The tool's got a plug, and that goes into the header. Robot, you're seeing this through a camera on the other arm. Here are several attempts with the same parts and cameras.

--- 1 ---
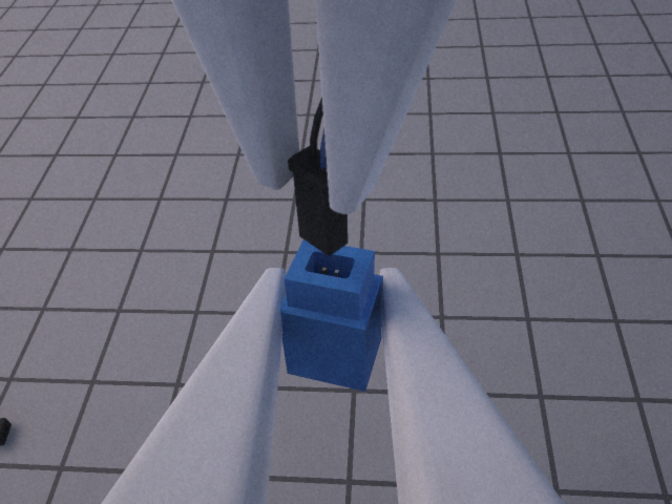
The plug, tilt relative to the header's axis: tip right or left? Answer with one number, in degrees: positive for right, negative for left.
0
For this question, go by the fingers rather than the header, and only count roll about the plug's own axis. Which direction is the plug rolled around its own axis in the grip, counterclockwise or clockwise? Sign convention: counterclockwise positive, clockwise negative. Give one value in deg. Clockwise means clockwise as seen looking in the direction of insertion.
-15
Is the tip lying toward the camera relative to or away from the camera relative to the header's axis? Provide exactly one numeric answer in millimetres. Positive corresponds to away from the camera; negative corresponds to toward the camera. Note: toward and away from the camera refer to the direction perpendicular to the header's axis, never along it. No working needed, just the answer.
-1.6
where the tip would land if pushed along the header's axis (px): (325, 270)
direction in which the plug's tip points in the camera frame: [0.04, 0.73, 0.69]
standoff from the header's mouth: 7.8 mm

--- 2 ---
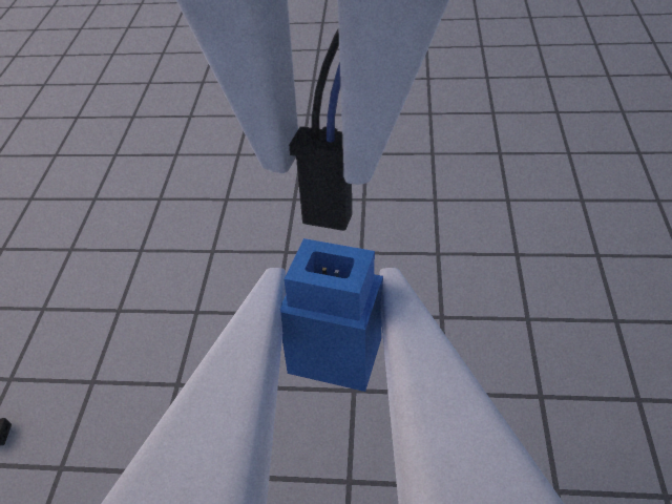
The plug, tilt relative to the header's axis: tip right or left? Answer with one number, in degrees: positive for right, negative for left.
0
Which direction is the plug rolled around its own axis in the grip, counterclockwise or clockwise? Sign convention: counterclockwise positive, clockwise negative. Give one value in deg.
0
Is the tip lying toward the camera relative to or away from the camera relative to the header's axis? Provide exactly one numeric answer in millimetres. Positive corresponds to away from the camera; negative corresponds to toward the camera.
0.0
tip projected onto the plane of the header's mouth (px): (330, 264)
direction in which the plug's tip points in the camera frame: [0.04, 0.73, 0.69]
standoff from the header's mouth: 11.3 mm

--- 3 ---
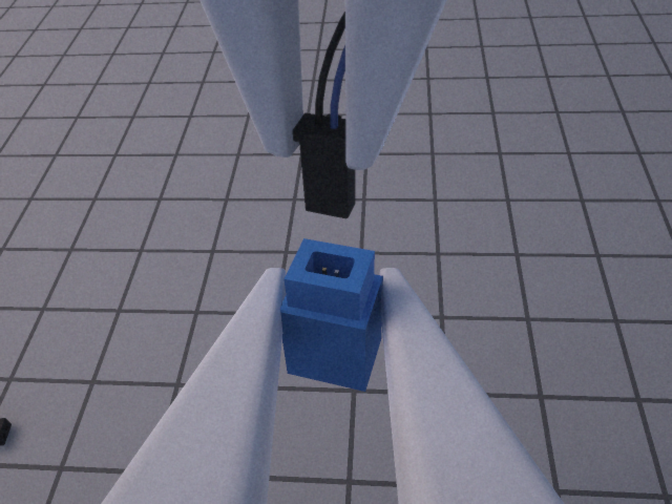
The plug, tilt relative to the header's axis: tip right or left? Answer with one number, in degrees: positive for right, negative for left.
0
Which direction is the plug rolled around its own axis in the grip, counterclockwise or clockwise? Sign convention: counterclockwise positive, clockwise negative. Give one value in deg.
0
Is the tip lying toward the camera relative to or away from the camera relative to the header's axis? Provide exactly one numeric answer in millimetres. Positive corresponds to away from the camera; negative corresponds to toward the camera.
1.7
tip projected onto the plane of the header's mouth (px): (333, 258)
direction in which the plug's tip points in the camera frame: [0.04, 0.73, 0.69]
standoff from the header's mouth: 12.6 mm

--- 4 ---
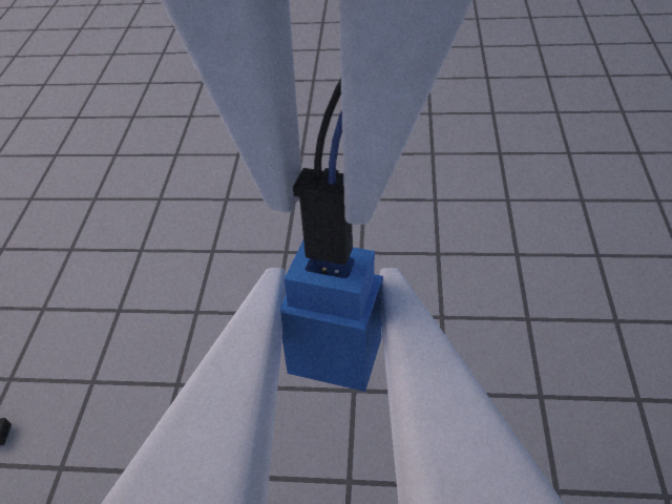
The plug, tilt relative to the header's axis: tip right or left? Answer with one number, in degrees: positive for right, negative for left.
0
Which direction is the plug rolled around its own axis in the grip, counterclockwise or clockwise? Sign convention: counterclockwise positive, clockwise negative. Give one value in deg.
0
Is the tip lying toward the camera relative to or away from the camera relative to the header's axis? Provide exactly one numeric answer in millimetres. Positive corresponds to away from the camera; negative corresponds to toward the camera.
-0.2
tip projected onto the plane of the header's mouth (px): (329, 265)
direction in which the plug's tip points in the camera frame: [0.04, 0.73, 0.69]
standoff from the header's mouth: 3.2 mm

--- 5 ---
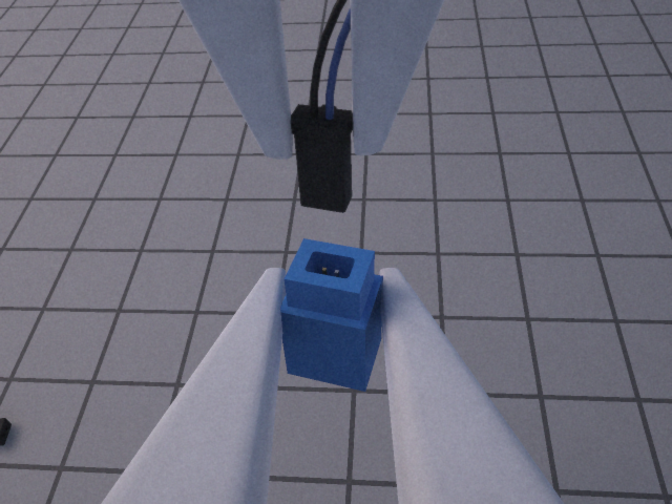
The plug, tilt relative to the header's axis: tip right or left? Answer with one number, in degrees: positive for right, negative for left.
0
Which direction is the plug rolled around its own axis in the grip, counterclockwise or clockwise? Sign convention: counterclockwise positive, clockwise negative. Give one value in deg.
-18
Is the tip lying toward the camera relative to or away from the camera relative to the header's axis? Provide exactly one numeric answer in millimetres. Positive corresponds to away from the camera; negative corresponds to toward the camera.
-0.1
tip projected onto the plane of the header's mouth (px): (330, 265)
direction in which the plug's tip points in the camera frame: [0.04, 0.73, 0.69]
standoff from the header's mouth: 15.4 mm

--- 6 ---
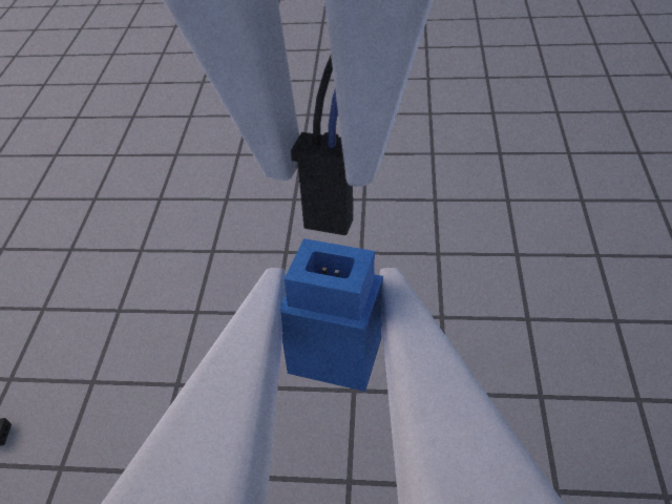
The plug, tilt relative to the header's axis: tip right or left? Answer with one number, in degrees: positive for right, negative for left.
0
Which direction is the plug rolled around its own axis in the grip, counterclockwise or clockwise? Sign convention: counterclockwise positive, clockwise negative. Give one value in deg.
0
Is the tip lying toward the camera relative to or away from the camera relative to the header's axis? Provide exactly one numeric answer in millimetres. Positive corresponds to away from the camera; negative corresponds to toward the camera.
-0.1
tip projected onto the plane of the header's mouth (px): (331, 265)
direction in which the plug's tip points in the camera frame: [0.04, 0.73, 0.69]
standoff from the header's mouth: 10.3 mm

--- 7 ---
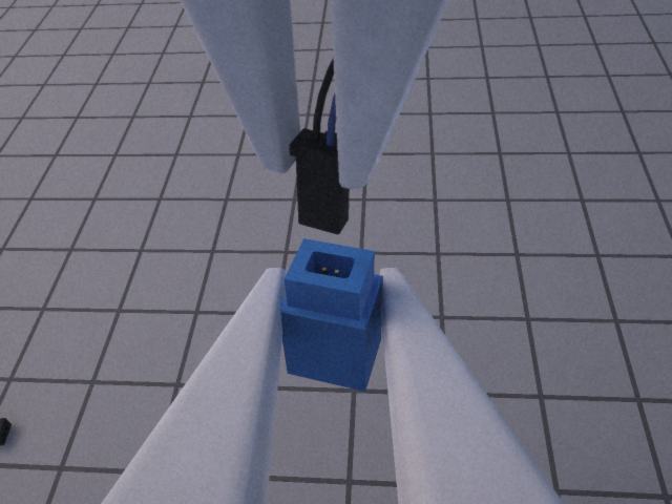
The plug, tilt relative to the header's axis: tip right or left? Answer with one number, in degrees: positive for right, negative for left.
-3
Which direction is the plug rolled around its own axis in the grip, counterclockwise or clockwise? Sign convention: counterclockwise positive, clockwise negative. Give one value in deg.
0
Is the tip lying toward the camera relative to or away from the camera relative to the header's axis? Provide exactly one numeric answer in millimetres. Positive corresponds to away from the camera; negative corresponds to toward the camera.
1.0
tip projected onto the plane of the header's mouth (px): (326, 261)
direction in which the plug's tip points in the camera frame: [-0.01, 0.74, 0.67]
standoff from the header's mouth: 9.8 mm

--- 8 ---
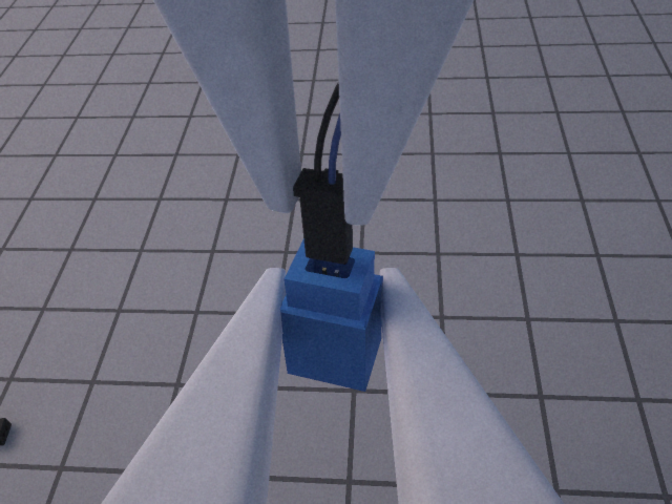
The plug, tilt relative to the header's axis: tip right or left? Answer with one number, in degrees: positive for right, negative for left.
0
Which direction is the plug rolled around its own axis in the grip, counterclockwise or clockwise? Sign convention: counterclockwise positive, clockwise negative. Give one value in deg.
0
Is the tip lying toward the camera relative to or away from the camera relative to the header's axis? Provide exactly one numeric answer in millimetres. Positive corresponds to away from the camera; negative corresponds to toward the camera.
0.1
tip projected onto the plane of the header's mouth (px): (330, 264)
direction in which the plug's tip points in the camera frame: [0.04, 0.72, 0.69]
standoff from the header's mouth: 2.9 mm
